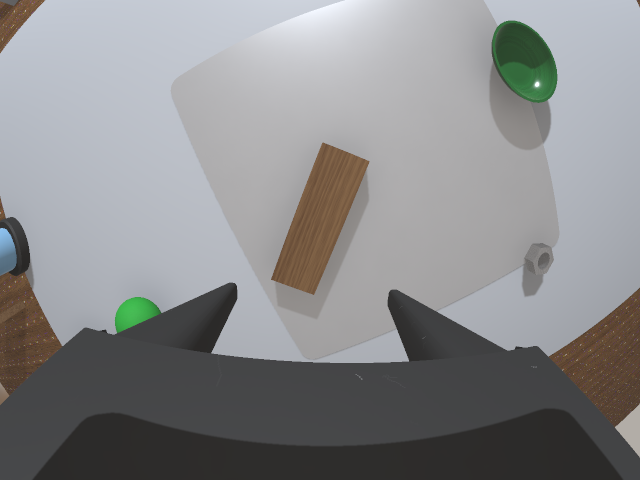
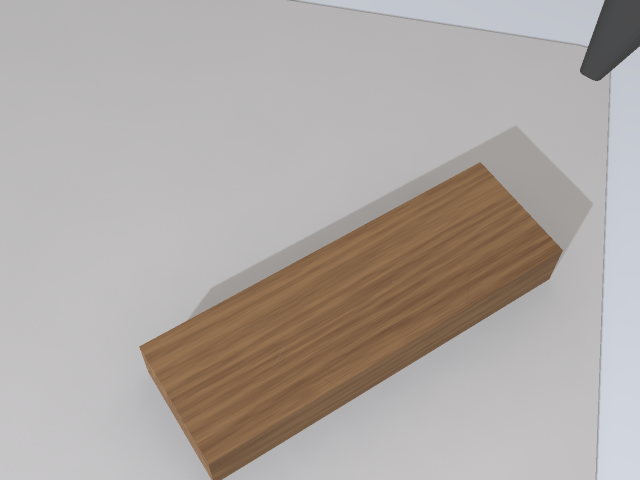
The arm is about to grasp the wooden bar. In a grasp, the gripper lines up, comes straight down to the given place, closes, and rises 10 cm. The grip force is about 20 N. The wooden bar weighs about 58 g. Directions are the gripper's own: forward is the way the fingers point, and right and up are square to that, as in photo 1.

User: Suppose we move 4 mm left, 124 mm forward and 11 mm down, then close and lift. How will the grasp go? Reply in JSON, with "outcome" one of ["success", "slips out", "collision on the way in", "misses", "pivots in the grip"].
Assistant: {"outcome": "success"}

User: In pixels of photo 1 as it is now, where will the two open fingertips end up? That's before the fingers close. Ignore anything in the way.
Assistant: (270, 241) and (349, 245)

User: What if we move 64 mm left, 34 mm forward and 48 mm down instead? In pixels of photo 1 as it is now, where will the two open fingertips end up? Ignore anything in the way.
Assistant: (168, 324) and (267, 335)

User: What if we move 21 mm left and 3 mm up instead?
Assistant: (195, 281) and (344, 290)
